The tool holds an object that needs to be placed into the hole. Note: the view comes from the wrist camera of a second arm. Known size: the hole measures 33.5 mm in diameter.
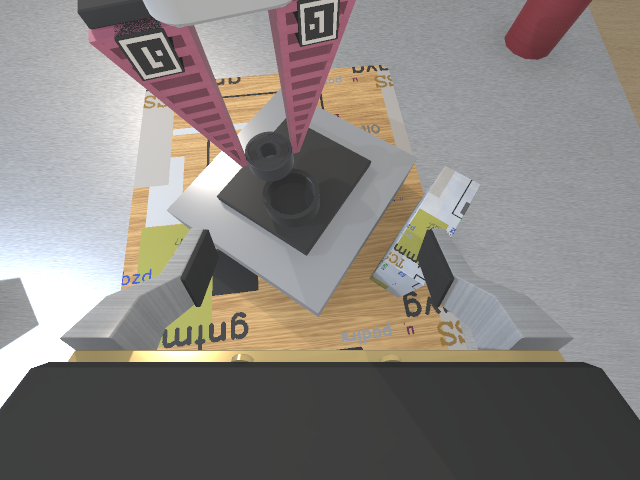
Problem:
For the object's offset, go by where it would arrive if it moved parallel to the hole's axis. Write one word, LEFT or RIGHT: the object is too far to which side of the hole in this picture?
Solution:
LEFT
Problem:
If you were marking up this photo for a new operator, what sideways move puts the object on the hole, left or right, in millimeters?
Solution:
Right, 8 mm
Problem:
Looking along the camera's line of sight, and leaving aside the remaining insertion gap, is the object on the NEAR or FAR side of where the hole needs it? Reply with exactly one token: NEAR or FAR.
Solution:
FAR
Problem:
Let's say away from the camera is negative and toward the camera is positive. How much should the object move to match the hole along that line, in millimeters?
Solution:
+28 mm
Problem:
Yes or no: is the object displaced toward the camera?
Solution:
No
